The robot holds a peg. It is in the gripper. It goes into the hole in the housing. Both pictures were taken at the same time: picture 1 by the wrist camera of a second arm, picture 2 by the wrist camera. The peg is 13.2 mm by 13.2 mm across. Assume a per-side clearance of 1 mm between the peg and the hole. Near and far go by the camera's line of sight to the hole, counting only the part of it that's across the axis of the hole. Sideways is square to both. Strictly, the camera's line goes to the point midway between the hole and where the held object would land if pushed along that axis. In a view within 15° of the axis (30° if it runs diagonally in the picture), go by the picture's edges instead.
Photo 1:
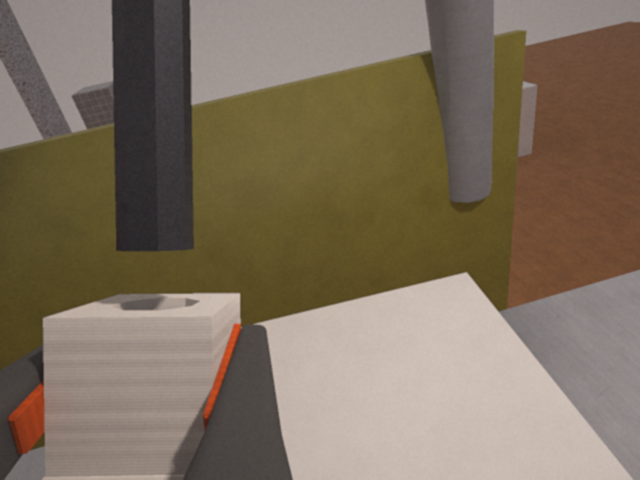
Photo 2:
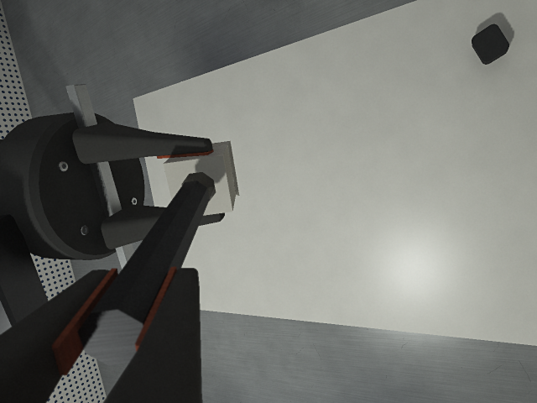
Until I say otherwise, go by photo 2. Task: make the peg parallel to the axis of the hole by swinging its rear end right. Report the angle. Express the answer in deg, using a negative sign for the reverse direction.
0

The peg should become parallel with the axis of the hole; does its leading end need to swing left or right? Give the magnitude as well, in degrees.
0°

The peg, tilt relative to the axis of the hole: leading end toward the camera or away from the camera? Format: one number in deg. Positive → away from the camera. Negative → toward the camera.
0

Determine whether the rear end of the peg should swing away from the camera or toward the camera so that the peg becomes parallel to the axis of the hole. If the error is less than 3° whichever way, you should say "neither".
neither

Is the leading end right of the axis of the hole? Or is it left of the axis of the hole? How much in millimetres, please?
Left, 0.5 mm
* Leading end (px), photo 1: (156,249)
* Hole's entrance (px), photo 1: (158,303)
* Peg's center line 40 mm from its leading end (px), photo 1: (152,44)
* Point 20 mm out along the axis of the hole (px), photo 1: (157,202)
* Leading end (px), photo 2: (193,195)
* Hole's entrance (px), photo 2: (198,188)
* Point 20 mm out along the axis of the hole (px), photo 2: (191,202)
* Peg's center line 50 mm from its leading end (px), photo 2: (165,246)
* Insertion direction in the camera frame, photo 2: [-0.03, -0.33, 0.94]
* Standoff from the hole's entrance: 10.7 mm
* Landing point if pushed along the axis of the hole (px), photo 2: (197,188)
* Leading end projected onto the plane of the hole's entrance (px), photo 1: (156,304)
